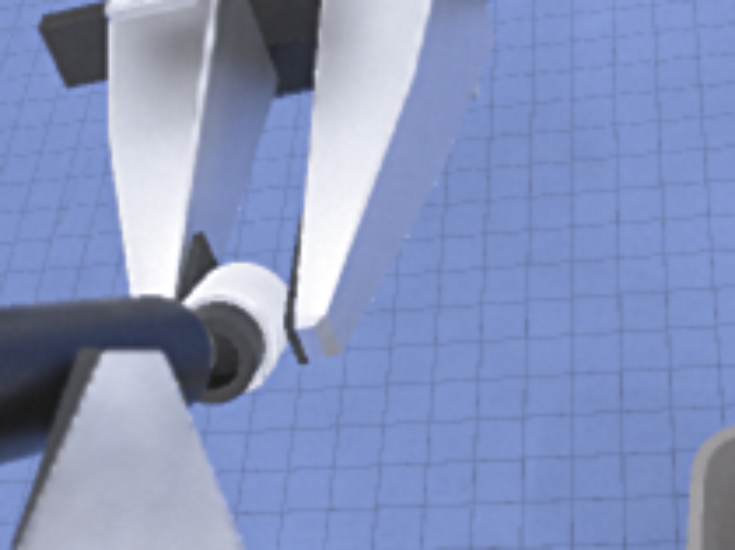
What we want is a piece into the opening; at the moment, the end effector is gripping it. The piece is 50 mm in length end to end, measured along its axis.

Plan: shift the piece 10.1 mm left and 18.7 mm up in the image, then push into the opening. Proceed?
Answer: Not yet. That move goes the wrong way. Tilt the piece's back end 10° right and 13° down in the image, pivoting on its tip. Shift the piece 10.1 mm left and 18.7 mm down in the image. Then slide it straight in.
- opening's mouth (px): x=209, y=361
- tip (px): x=182, y=352
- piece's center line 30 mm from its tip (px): x=25, y=380
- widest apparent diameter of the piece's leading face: 75 px
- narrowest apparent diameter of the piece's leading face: 69 px
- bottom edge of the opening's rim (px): x=209, y=390
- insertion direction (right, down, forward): [0.13, -0.23, 0.96]
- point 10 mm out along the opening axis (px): x=191, y=385
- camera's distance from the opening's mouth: 20.6 cm
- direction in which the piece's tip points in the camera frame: [0.29, -0.01, 0.96]
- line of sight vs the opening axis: 22°
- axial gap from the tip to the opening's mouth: 55.1 mm
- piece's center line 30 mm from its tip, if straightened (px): x=88, y=469
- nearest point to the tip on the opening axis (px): x=86, y=530
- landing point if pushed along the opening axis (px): x=282, y=226
